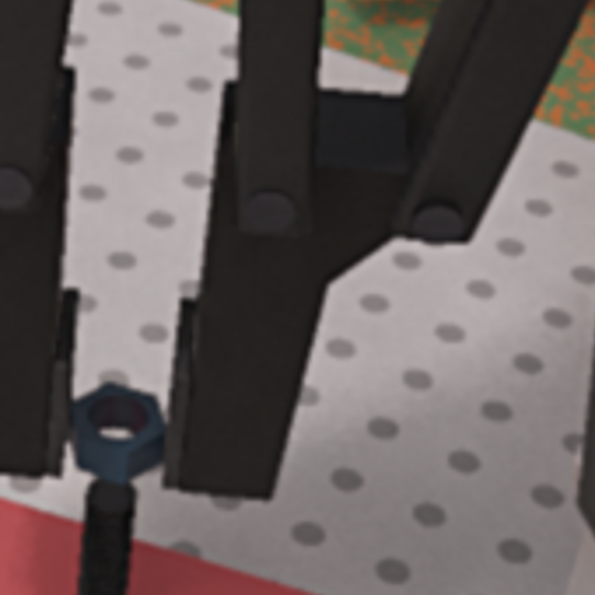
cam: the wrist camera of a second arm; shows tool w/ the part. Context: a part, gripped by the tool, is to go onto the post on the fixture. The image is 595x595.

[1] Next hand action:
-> It's lined up and straight, so guide it straight on.
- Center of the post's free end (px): (111, 491)
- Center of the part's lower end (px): (115, 450)
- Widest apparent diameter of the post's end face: 53 px
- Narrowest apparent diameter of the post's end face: 38 px
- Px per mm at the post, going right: 9.2
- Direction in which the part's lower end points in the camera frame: [-0.04, 0.74, 0.67]
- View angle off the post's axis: 44.9°
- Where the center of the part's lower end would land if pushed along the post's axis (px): (111, 491)
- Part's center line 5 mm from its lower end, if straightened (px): (118, 416)
